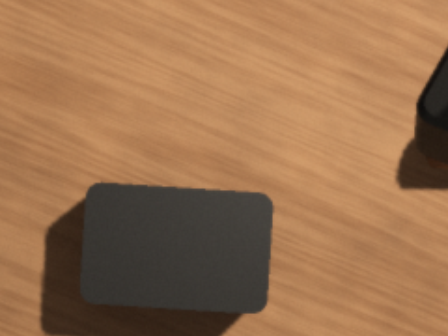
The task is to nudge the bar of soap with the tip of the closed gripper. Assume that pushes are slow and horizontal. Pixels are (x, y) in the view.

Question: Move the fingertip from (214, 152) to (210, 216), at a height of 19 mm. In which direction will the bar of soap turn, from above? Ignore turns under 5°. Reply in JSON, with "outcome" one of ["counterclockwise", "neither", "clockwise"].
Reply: {"outcome": "clockwise"}
